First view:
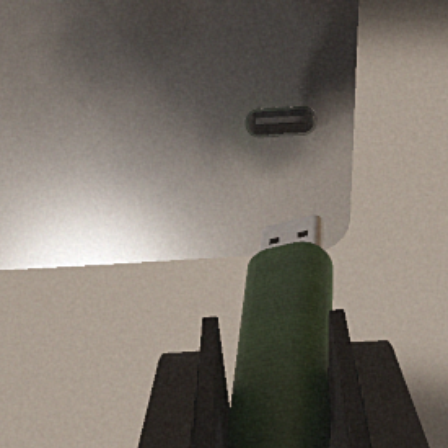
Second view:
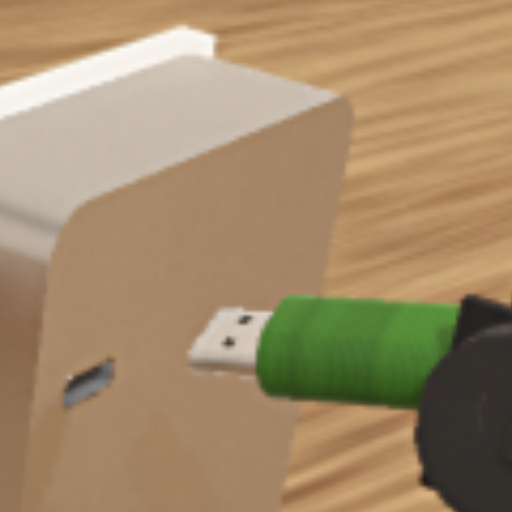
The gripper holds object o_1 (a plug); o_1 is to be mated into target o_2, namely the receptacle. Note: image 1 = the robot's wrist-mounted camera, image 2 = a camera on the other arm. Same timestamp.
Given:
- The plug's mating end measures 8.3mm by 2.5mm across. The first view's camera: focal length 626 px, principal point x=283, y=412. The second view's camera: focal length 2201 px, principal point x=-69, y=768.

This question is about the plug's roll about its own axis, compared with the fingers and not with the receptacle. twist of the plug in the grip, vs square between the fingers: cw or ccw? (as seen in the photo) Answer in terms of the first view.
ccw

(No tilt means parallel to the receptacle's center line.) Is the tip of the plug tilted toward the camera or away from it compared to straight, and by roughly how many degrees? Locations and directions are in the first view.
Toward the camera, 12°

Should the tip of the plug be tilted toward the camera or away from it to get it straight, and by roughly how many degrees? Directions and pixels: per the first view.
Away from the camera, 12°

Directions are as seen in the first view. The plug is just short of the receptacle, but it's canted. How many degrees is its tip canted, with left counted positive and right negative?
-7°

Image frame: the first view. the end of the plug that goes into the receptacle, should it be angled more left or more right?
left

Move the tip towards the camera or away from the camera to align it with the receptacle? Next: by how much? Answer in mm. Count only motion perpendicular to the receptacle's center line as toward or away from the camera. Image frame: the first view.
8.6 mm towards

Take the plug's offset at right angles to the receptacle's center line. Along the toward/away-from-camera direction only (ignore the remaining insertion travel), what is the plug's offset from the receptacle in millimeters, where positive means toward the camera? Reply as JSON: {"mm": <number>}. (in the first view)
{"mm": -8.6}

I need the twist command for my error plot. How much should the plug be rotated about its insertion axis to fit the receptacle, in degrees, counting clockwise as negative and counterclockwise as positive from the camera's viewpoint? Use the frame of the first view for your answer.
-17°
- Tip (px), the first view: x=292, y=227
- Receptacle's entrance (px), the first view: x=281, y=122
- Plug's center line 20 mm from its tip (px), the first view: x=284, y=350
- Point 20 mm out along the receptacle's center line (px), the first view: x=289, y=189
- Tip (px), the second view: x=205, y=340
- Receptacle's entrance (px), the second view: x=88, y=383
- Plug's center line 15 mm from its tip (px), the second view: x=361, y=352
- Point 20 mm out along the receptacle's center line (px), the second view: x=267, y=451
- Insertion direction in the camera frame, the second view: [-0.79, -0.39, 0.46]
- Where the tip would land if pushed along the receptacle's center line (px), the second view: x=96, y=301
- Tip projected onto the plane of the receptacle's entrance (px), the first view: x=288, y=185
